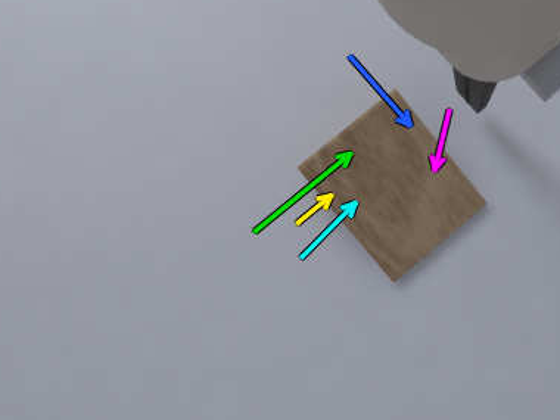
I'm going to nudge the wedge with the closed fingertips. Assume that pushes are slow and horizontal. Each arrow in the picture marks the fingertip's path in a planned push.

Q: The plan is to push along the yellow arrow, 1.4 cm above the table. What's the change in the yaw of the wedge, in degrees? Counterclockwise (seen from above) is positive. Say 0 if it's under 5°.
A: 0
